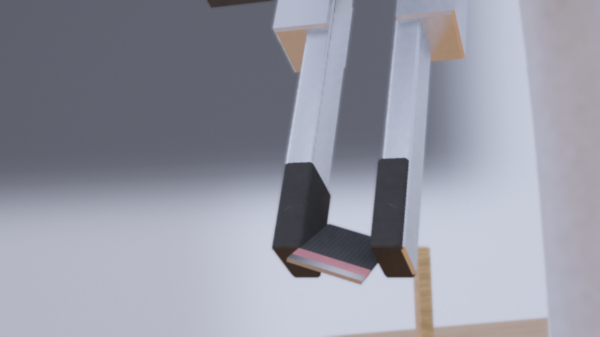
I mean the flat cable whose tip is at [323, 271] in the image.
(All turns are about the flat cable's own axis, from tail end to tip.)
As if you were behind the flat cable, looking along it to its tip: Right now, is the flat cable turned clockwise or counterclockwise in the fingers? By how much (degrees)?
counterclockwise, 18°
